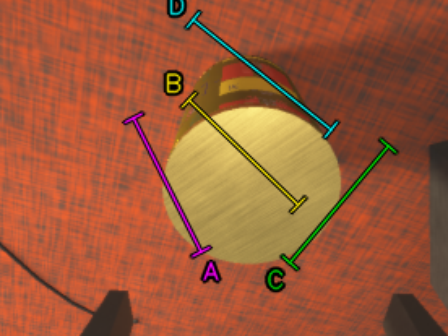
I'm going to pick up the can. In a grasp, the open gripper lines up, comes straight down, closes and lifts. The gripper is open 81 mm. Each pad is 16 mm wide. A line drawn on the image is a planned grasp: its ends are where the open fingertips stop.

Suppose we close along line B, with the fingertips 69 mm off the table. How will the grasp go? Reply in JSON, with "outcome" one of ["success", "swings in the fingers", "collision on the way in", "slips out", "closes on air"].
{"outcome": "success"}
